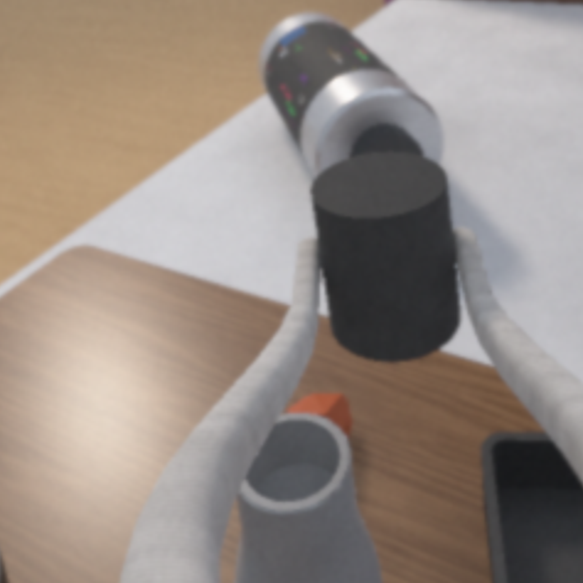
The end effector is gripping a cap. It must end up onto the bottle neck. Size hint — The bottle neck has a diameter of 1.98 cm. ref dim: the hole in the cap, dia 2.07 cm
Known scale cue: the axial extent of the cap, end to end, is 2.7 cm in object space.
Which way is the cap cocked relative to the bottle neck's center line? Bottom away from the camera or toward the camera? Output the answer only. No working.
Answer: toward

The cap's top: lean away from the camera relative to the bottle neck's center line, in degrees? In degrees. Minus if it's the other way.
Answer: 2
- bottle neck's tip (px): (291, 458)
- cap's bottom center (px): (395, 318)
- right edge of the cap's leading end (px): (460, 308)
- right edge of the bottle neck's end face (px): (350, 451)
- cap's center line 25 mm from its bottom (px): (379, 192)

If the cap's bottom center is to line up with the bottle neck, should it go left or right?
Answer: left

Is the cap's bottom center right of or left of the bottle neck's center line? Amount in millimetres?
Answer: right, 20.4 mm

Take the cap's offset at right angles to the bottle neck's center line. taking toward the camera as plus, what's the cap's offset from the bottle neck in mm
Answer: -15.8 mm
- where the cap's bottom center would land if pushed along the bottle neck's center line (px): (399, 374)
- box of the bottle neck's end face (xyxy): [232, 411, 350, 512]
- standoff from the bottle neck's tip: 12.3 mm
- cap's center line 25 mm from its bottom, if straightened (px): (385, 195)
